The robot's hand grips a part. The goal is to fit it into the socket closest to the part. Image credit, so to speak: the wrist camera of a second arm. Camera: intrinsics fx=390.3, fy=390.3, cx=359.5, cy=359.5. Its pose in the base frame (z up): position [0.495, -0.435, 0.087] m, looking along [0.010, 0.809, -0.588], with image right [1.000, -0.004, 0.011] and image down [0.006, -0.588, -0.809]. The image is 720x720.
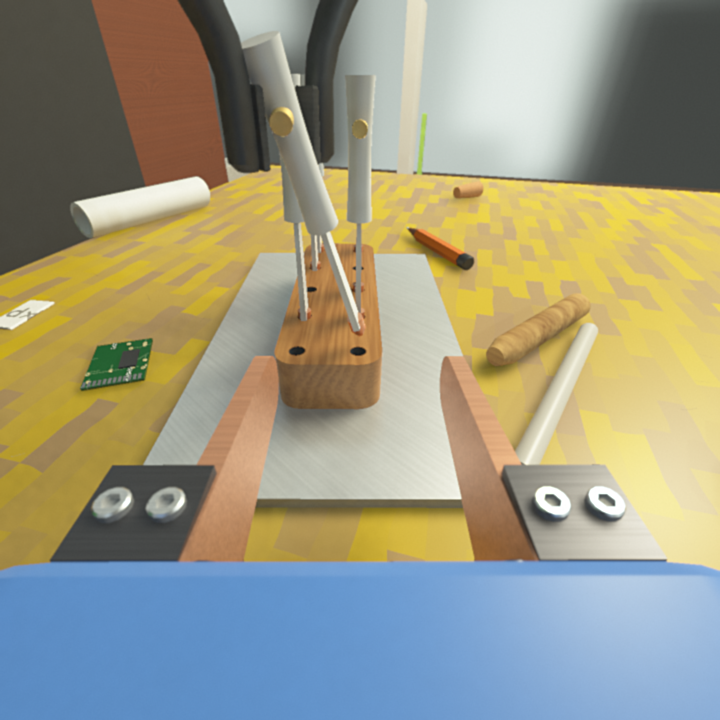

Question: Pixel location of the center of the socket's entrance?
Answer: (358, 351)
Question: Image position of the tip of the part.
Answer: (360, 334)
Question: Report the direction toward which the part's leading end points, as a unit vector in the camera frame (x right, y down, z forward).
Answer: [0.23, 0.61, 0.76]
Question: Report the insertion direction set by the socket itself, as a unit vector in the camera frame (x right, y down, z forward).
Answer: [-0.01, 0.81, 0.59]
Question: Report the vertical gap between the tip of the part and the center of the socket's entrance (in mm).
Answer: 5 mm
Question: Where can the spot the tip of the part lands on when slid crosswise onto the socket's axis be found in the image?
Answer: (358, 339)
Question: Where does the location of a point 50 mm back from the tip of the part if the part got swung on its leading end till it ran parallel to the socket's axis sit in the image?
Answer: (362, 195)
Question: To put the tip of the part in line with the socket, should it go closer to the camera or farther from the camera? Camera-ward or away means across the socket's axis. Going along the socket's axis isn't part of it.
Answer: Closer
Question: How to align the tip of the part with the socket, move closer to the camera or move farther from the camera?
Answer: Closer
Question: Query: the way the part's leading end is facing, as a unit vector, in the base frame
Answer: [0.24, 0.25, -0.94]
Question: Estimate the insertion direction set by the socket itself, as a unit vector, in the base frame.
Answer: [0.00, 0.00, -1.00]
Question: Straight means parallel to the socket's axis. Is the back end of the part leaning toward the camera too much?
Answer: Yes
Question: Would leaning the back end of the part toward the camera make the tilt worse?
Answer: Yes
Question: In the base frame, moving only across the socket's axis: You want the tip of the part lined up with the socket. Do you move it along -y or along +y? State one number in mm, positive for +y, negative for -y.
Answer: -4
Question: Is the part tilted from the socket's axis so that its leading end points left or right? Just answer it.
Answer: Right
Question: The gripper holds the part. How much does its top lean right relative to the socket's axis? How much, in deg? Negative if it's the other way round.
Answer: -14
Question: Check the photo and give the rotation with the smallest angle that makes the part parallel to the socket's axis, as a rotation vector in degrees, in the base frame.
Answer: [-15, 14, 0]
